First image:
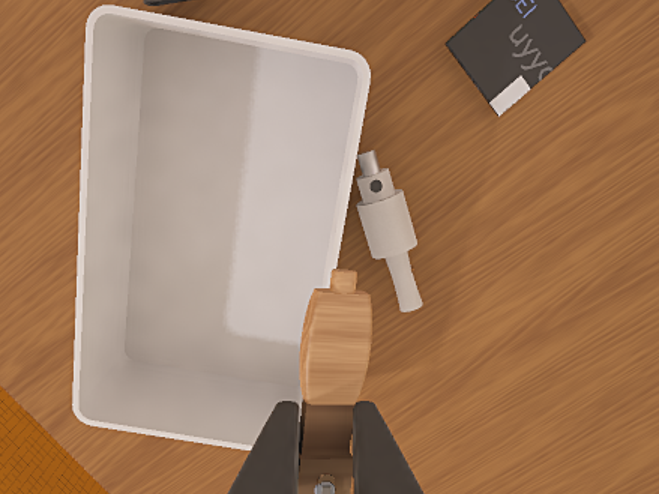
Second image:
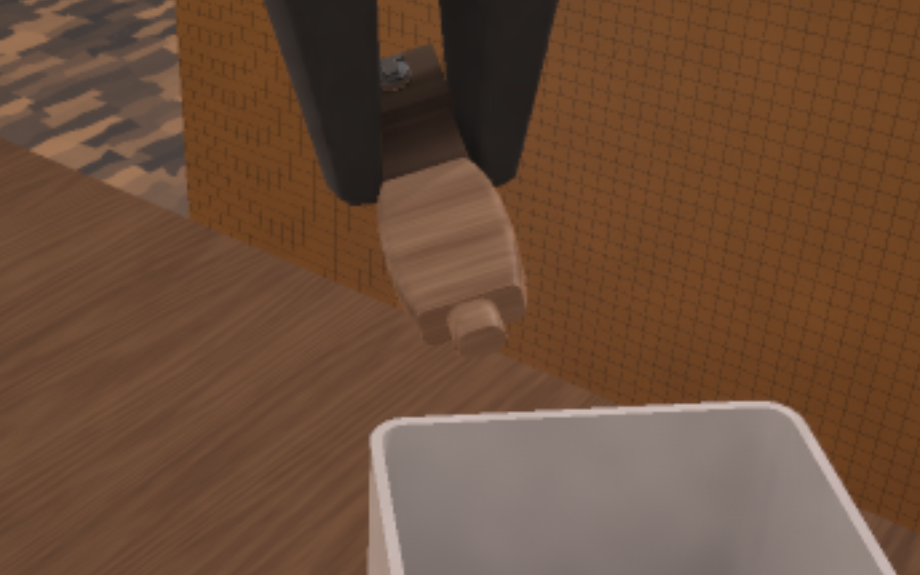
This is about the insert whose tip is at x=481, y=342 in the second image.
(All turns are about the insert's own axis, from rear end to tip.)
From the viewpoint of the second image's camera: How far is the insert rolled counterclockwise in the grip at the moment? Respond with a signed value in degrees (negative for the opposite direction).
16
